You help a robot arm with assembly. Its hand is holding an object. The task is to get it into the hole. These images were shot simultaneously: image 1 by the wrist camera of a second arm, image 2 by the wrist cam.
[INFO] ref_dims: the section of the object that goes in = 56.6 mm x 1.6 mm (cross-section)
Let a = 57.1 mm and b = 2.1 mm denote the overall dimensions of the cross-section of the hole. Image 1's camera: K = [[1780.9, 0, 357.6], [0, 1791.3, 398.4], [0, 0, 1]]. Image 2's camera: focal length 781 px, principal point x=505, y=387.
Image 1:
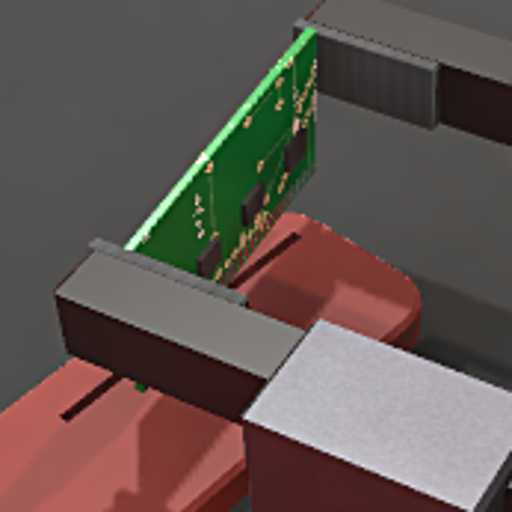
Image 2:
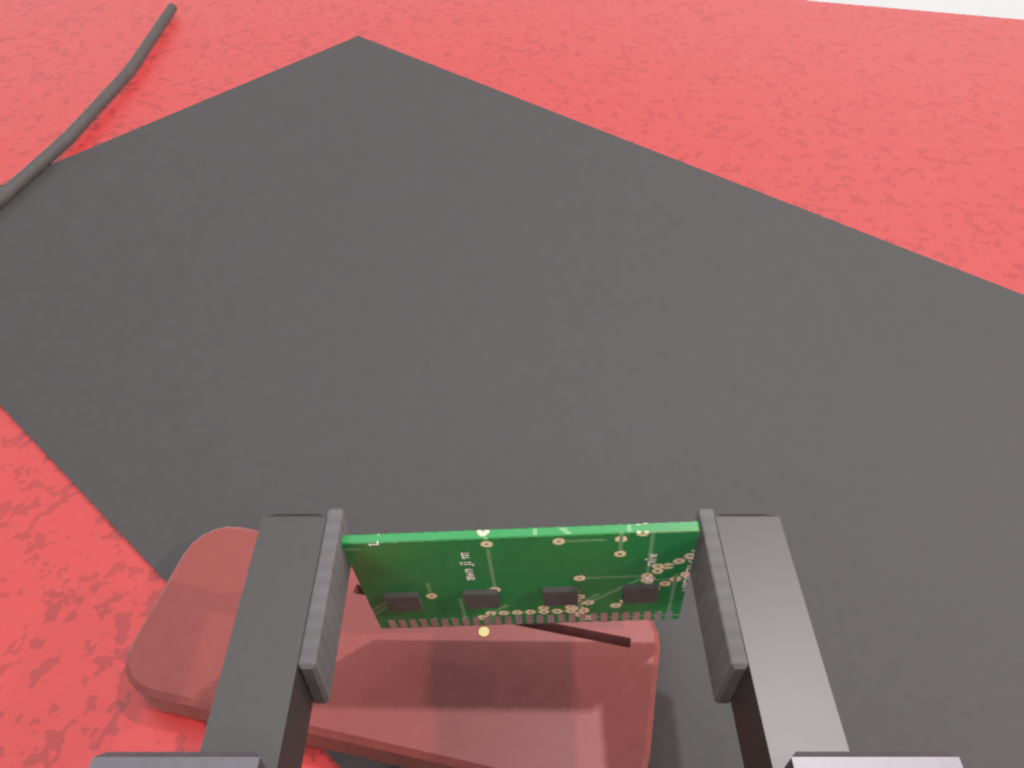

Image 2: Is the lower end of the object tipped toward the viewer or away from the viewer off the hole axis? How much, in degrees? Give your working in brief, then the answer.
If it were straight, the object would be seen about 27° from end-on
It's seen about 23° from end-on
Its upper end leans 27 - 23 = 4° toward the viewer, so its lower end points away from the viewer
So: Away, 4°
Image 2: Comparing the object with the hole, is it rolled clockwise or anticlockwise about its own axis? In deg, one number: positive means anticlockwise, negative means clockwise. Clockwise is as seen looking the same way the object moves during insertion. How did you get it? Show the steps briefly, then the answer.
Across its lower end, its midline runs from x=386, y=625 to x=673, y=615
Matched to the hole, that would run from x=392, y=596 to x=674, y=646
So it's rolled about 12° anticlockwise
So: 12
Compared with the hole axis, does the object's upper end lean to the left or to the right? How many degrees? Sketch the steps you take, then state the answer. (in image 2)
Lower end at x=528, y=620
30 mm back along its center line: x=519, y=543
If it were straight, that would be at x=529, y=532
The difference has a component of 11.0 px to the left
At about 6.16 px/mm, that's 11.0 / 6.16 = 1.8 mm
Its upper end leans asin(1.8 / 30) = 3° that way, so its lower end points to the right
So: Left, 3°
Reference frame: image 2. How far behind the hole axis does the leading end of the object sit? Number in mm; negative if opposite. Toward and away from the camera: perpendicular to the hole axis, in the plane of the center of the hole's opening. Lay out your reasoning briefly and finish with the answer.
Image 2: lower end at x=528, y=620, hole at x=488, y=614
Image 1: lower end at x=229, y=275, hole at x=185, y=322
Let g be the gap along the axis, d the offset away from image 2's camera, and s the offset to the right in image 2
s ≈ 7.8 mm
In image 2 it looks -1.5 mm out along the axis: 0.47 g + 0.88 d - 0.05 s = -1.5
In image 1 it looks 7.0 mm out along the axis: 0.69 g + 0.43 d + 0.58 s = 7.0
Solving: g = 6.6 mm, d = -4.8 mm
So: -4.8
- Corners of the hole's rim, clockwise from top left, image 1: x=60, y=414, x=292, y=232, x=300, y=238, x=69, y=421
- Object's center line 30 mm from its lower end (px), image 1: x=222, y=153
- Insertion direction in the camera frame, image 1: [0.01, 0.65, 0.76]
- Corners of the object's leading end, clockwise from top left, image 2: x=386, y=621, x=673, y=611, x=674, y=619, x=385, y=629
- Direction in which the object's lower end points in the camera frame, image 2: [0.07, 0.64, 0.77]
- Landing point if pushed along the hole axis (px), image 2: x=528, y=636
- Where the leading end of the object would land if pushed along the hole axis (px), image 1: x=232, y=302
